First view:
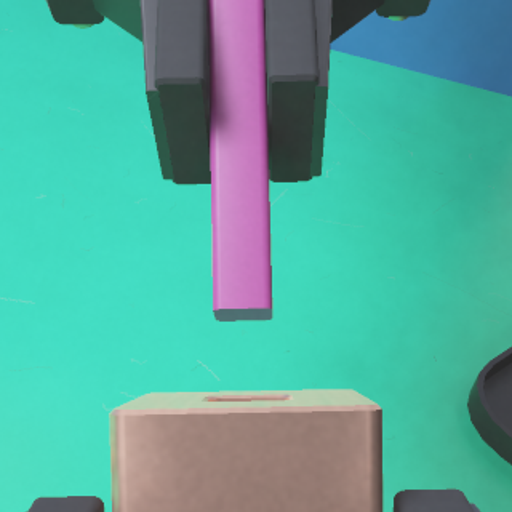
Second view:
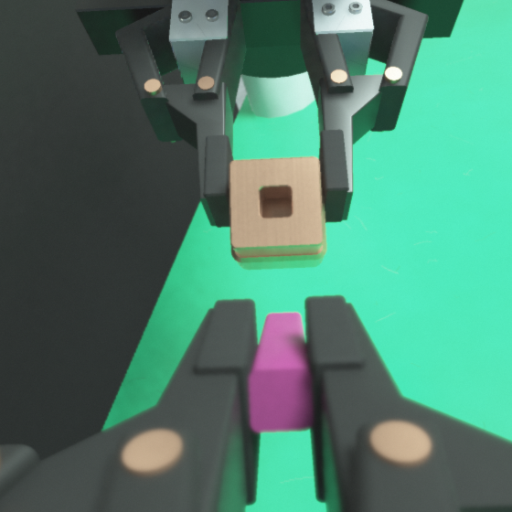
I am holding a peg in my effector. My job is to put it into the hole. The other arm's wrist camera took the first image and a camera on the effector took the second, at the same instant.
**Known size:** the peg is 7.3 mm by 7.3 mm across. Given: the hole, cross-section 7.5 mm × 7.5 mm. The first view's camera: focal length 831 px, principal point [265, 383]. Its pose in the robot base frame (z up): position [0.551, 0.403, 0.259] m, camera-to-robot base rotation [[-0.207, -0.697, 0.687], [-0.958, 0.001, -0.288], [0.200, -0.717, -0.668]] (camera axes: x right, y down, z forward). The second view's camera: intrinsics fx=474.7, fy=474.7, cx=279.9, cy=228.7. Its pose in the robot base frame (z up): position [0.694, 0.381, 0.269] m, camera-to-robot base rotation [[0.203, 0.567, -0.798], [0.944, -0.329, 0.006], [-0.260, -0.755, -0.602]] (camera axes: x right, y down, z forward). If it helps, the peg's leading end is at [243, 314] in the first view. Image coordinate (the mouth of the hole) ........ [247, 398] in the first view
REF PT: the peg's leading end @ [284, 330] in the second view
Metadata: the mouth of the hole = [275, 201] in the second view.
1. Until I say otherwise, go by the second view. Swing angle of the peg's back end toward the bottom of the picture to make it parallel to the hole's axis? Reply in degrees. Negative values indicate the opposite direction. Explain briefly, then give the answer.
Leading end at [284, 330]
30 mm back along its center line: [282, 372]
If it were straight, that would be at [279, 332]
The difference has a component of 40.2 px toward the bottom of the picture
At about 7.32 px/mm, that's 40.2 / 7.32 = 5.5 mm
Its back end leans asin(5.5 / 30) = 11° that way, so its leading end points toward the top of the picture
Answer: -11

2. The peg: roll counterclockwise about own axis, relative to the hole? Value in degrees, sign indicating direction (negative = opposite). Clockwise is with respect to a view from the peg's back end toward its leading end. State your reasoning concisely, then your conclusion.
Across its leading end, its midline runs from [266, 331] to [302, 329]
Matched to the hole, that would run from [266, 331] to [302, 329]
So it's rolled about 0°
Answer: 0

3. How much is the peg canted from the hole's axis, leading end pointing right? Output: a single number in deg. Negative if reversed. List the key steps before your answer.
Leading end at [284, 330]
30 mm back along its center line: [282, 372]
If it were straight, that would be at [279, 332]
The difference has a component of 2.4 px right
At about 7.1 px/mm, that's 2.4 / 7.1 = 0.3 mm
Its back end leans asin(0.3 / 30) = 1° that way, so its leading end points left
Answer: -1

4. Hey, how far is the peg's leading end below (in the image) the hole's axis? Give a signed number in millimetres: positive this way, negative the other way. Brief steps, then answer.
Leading end at [284, 330], hole at [275, 201]
Gap along the axis ≈ 8.4 mm
Pushed straight in, it lands at [284, 329]
Its miss has a component of 128.2 px toward the bottom of the picture
Scale that way ≈ 4.38 px/mm
Offset = 128.2 / 4.38 = 29.3 mm
Answer: 29.3

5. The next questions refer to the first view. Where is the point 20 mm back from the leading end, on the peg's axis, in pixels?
[240, 162]

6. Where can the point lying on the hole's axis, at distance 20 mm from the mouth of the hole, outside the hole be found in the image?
[243, 173]

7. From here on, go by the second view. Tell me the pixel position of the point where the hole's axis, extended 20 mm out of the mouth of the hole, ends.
[271, 175]

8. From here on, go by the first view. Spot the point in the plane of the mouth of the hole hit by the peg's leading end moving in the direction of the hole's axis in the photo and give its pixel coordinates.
[244, 381]

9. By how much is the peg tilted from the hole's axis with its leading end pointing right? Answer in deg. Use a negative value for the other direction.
0
